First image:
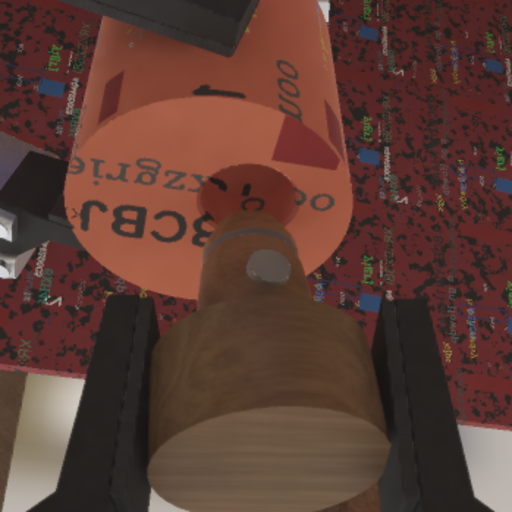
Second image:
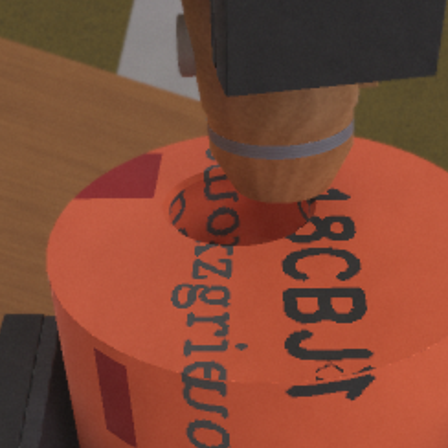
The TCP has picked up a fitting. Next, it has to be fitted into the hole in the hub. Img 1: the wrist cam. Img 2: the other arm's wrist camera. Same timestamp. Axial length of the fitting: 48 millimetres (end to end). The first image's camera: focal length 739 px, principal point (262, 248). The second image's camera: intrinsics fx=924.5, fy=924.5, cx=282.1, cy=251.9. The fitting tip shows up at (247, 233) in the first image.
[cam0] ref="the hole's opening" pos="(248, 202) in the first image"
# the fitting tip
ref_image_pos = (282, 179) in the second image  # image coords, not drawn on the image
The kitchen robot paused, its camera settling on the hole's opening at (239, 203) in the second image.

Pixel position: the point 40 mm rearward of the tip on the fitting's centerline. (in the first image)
(265, 420)

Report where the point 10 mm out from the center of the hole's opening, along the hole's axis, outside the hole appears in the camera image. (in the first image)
(249, 241)

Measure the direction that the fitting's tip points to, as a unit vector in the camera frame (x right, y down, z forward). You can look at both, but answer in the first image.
[-0.08, -0.74, 0.67]

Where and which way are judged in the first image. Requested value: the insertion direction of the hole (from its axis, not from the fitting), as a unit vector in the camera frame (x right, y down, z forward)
[-0.02, -0.75, 0.66]

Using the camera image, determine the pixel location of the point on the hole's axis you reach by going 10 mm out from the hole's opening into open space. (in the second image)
(236, 132)

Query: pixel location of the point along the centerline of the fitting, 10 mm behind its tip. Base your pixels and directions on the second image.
(279, 105)

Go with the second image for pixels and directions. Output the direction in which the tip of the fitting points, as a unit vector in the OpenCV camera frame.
[0.03, 0.86, 0.52]

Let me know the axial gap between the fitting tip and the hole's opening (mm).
2.8 mm

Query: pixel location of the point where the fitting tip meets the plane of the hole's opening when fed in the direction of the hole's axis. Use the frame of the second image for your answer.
(282, 198)

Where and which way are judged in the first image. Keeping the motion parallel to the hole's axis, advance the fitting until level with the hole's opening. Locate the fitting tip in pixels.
(247, 222)

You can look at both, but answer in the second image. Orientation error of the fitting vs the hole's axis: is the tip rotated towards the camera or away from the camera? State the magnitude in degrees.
towards, 3 degrees

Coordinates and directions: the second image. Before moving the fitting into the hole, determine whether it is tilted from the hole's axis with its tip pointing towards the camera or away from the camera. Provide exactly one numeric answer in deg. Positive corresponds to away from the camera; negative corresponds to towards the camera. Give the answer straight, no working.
-3

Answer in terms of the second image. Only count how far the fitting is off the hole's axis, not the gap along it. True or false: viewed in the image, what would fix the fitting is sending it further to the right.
False

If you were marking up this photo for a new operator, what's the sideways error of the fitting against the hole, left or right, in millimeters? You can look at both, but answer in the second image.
Right, 5.5 mm

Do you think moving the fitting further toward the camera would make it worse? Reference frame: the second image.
No

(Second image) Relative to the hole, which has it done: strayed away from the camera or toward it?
away
